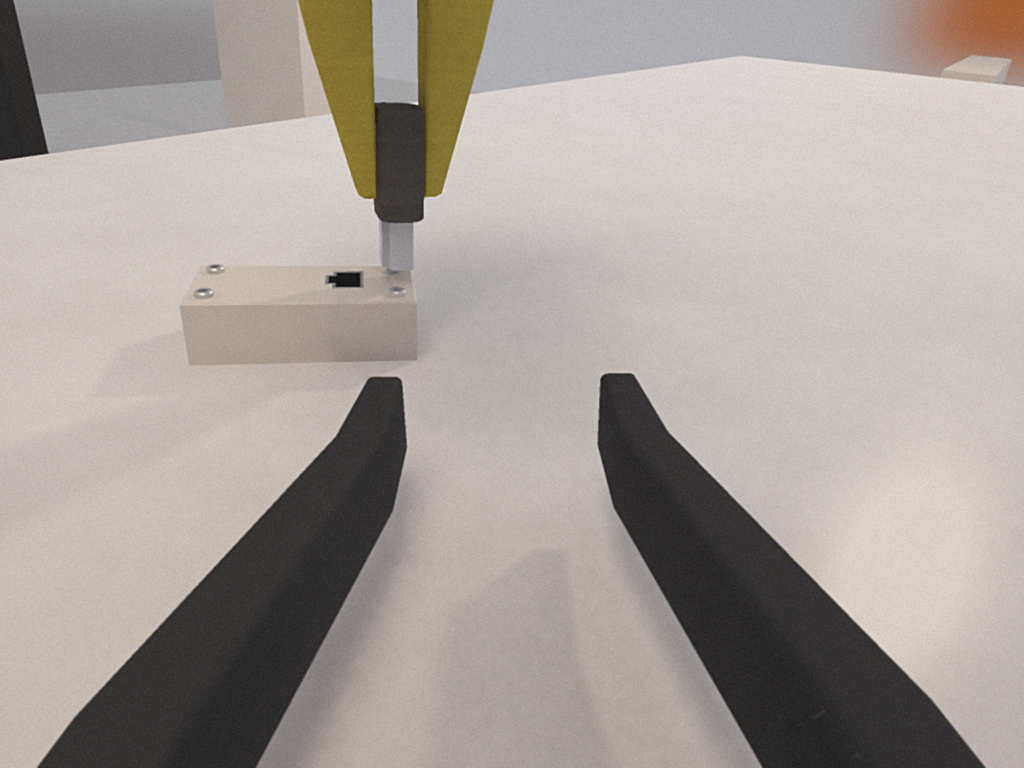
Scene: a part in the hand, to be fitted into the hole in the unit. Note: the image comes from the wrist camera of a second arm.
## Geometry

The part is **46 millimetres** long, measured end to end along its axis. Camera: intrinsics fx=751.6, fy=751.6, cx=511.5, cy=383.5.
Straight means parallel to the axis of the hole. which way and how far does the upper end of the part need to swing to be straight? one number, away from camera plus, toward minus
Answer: -2°

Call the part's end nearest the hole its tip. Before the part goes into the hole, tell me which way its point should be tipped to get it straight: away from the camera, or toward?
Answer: Away

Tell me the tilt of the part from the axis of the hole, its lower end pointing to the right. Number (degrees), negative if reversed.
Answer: 0

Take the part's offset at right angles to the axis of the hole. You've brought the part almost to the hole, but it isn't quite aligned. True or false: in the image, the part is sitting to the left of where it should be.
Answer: False

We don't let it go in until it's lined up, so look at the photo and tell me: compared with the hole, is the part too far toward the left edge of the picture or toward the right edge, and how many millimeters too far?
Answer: Toward the right edge, 15.4 mm

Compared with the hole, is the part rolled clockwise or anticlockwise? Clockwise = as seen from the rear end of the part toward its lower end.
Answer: anticlockwise

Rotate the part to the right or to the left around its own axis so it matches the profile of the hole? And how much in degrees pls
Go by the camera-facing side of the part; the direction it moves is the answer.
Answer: left, 8 degrees

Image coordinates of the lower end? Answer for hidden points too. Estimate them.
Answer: (399, 264)

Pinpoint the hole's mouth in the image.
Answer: (348, 279)

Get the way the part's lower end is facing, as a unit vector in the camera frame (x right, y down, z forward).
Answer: [-0.06, 0.89, 0.45]

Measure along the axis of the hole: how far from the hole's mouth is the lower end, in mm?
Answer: 4.6 mm

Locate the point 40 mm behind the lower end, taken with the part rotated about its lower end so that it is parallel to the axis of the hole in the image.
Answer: (397, 128)

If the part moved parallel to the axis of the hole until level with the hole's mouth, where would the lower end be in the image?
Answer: (399, 278)

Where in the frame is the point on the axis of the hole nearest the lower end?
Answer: (347, 265)

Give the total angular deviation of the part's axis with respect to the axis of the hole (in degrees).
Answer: 2 degrees
